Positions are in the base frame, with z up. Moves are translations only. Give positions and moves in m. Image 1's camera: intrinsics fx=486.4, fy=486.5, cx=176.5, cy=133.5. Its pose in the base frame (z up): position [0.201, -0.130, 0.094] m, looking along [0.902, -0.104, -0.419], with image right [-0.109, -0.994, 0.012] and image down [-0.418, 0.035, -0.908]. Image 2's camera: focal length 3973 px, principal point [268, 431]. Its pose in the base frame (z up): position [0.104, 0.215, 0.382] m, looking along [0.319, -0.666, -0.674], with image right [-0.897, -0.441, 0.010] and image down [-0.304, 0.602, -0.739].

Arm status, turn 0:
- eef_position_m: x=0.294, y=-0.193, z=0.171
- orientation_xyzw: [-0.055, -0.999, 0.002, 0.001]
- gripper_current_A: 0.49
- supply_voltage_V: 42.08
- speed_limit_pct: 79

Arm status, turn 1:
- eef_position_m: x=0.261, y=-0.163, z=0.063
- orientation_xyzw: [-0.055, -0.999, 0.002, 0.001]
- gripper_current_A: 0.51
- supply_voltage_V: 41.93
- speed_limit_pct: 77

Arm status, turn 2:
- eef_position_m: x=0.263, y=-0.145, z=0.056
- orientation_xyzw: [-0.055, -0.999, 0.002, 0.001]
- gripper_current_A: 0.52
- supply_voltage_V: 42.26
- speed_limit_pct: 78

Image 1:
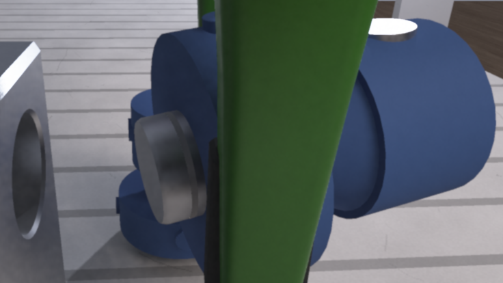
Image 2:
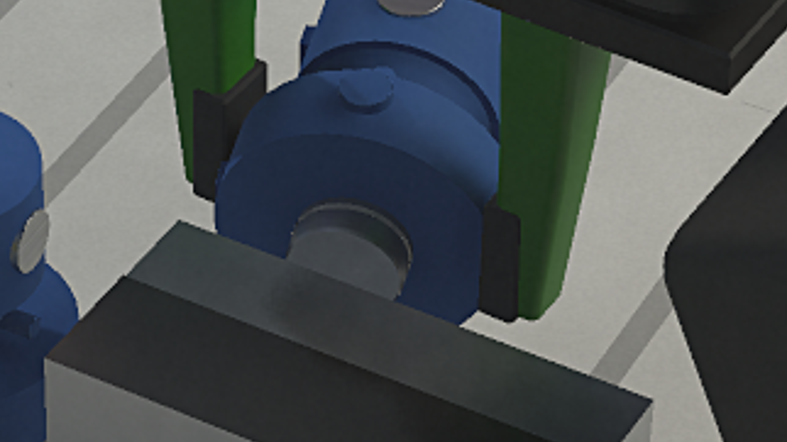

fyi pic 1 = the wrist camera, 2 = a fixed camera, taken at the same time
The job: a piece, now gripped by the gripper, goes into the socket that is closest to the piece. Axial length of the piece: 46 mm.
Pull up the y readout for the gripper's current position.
-0.145
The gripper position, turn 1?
x=0.261, y=-0.163, z=0.063
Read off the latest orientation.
[-0.055, -0.999, 0.002, 0.001]
